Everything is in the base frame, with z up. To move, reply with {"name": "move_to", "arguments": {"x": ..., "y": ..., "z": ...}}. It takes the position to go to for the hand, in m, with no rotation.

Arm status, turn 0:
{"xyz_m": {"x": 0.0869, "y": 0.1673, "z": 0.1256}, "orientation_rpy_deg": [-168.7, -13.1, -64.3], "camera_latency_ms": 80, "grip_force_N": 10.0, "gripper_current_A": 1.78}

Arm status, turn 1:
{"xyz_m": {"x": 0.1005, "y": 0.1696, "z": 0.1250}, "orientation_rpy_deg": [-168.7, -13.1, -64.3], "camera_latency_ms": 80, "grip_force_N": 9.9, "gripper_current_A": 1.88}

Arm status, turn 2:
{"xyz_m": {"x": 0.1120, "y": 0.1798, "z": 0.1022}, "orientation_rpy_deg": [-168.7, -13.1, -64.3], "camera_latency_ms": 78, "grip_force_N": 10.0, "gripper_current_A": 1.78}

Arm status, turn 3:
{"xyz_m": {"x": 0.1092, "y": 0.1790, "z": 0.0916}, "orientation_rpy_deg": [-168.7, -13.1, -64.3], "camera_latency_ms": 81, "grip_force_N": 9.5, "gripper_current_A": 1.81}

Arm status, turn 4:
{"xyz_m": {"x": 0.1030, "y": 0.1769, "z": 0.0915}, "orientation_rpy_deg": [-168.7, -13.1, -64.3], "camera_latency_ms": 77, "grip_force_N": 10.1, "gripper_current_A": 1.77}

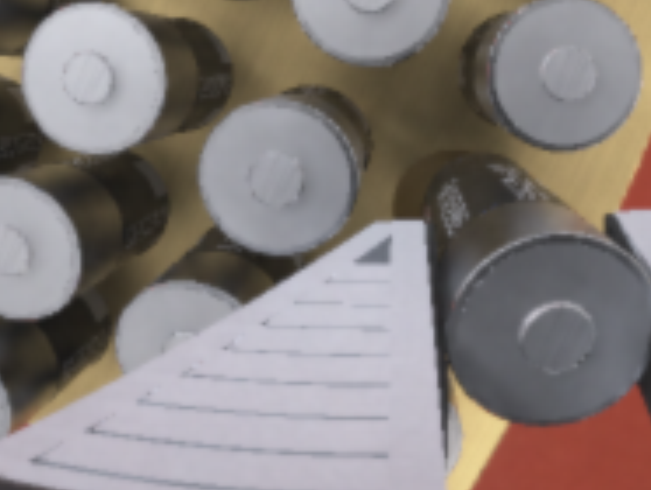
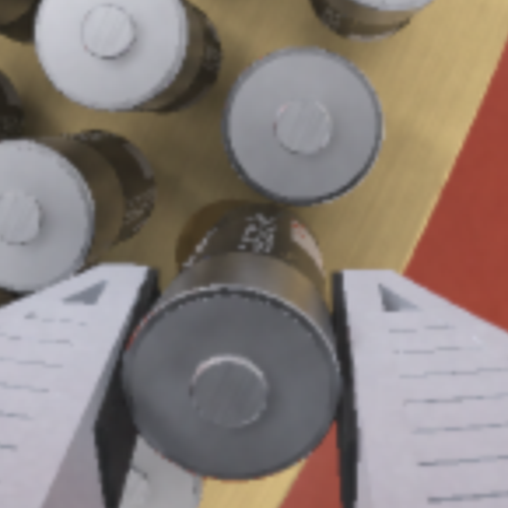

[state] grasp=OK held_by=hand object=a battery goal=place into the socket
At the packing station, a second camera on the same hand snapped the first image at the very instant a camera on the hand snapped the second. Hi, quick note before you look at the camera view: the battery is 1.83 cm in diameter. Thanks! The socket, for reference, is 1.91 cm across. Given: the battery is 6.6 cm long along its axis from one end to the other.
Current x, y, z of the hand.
{"x": 0.1030, "y": 0.1769, "z": 0.0915}

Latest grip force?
10.1 N

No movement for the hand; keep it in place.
{"name": "move_to", "arguments": {"x": 0.1030, "y": 0.1769, "z": 0.0915}}
